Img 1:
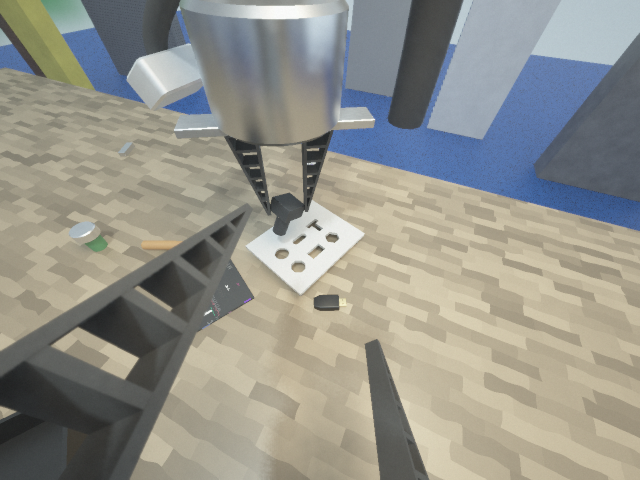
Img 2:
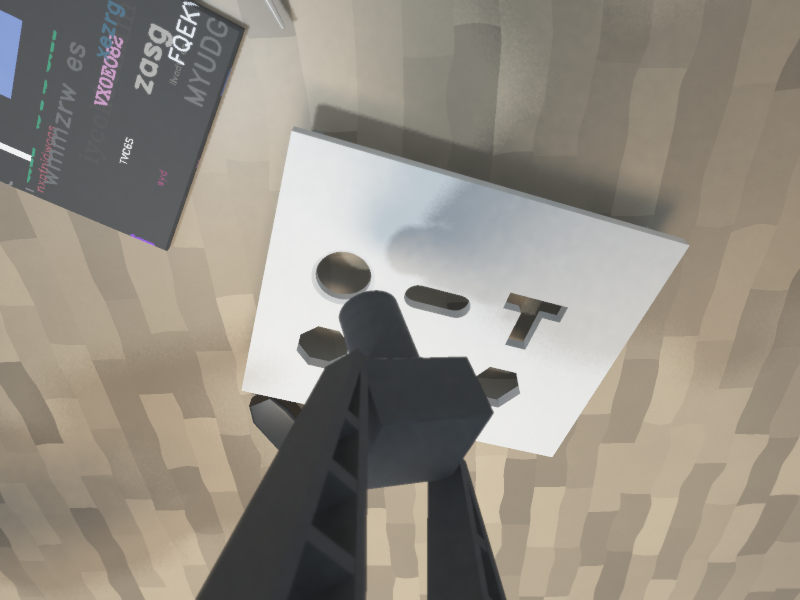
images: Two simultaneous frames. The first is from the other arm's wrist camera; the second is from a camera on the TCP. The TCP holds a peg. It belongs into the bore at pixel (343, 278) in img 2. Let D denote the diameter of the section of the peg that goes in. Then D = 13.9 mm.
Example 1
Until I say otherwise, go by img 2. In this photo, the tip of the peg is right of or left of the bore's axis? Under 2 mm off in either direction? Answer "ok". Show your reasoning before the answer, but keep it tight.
Tip at [368, 312], bore at [343, 278]
Gap along the axis ≈ 23.6 mm
Pushed straight in, it lands at [373, 260]
Its miss has a component of 27.4 px right
Scale that way ≈ 3.8 px/mm
Offset = 27.4 / 3.8 = 7.2 mm
=> right
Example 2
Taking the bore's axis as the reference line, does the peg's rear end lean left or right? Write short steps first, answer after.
Tip at [368, 312]
30 mm back along its center line: [408, 422]
If it were straight, that would be at [360, 405]
The difference has a component of 51.2 px right
At about 5.3 px/mm, that's 51.2 / 5.3 = 9.7 mm
Its rear end leans asin(9.7 / 30) = 19° that way, so its tip points left
=> right
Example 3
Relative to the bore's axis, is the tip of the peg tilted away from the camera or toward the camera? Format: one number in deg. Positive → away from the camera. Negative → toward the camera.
-10
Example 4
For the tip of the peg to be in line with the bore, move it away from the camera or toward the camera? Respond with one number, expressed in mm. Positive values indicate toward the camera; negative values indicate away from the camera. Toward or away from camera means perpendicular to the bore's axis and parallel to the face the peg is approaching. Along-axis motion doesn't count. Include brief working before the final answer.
Img 2: tip at [368, 312], bore at [343, 278]
Img 1: tip at [279, 231], bore at [281, 252]
Let g be the gap along the axis, d the offset away from img 2's camera, and s the offset to the right in img 2
s ≈ 7.2 mm
In img 2 it looks 6.7 mm out along the axis: 0.53 g + 0.85 d - 0.04 s = 6.7
In img 1 it looks 21.9 mm out along the axis: 0.6 g - 0.58 d + 0.55 s = 21.9
Solving: g = 23.6 mm, d = -6.5 mm
=> -6.5
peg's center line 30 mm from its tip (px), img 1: [287, 207]
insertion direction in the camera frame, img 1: [-0.03, 0.64, 0.77]
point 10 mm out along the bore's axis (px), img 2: [339, 298]
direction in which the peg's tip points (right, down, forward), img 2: [-0.29, -0.69, 0.66]
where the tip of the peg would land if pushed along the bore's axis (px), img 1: [281, 245]
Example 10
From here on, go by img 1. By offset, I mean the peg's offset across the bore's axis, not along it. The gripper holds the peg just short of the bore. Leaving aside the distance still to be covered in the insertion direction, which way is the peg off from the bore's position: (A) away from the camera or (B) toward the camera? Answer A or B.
A
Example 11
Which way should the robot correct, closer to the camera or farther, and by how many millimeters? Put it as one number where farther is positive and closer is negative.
-9.6 mm
